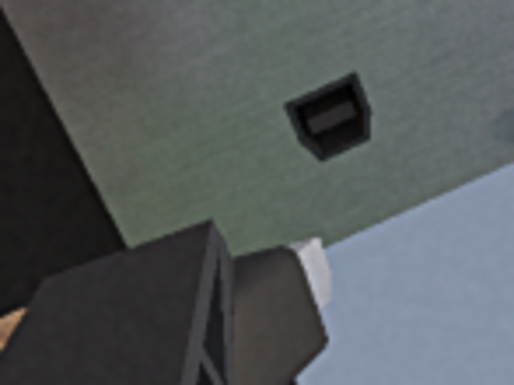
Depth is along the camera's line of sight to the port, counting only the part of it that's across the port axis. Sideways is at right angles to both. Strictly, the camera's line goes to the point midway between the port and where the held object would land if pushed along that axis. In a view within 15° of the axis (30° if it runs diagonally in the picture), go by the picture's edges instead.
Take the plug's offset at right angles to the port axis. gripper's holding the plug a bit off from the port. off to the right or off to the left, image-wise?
to the left
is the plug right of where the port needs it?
no
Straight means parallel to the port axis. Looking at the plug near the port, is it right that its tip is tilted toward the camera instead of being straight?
No
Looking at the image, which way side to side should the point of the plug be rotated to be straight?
Left
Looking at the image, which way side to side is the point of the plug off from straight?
Right
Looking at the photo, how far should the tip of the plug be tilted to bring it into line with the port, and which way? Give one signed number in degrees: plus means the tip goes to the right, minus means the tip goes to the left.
-27°
